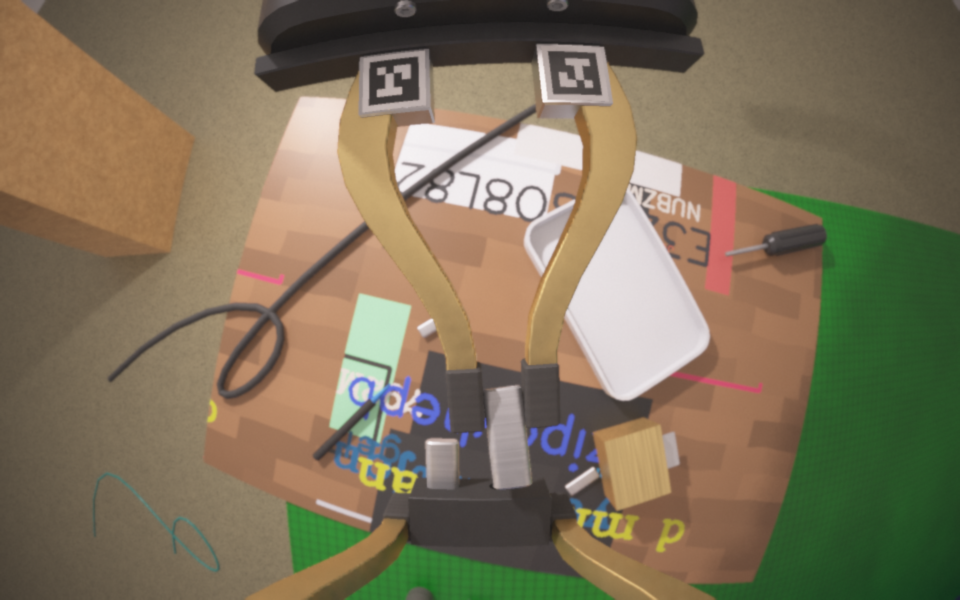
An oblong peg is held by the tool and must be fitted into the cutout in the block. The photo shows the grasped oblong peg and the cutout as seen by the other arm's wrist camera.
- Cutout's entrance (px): (505, 486)
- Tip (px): (513, 486)
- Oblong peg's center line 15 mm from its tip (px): (506, 427)
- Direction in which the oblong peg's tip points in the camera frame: [0.12, 0.98, -0.15]
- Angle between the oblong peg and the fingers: 13.3°
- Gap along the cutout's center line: 0.83 cm
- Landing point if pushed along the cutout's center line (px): (512, 515)

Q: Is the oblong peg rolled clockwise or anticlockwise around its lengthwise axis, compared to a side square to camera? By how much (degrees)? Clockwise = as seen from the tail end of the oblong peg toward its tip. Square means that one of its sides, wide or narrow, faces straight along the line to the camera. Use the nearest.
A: 0.4° anticlockwise

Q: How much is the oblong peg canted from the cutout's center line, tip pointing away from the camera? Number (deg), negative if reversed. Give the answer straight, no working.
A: -7.4

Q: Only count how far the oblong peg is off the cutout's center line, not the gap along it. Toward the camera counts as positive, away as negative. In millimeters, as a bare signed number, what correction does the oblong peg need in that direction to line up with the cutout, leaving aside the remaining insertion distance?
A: -17.9

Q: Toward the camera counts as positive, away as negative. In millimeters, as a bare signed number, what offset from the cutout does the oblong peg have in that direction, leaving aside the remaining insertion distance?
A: 17.9

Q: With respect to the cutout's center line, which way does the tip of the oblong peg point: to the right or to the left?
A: Right

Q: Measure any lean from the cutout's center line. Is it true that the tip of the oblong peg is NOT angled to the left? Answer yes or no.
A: yes
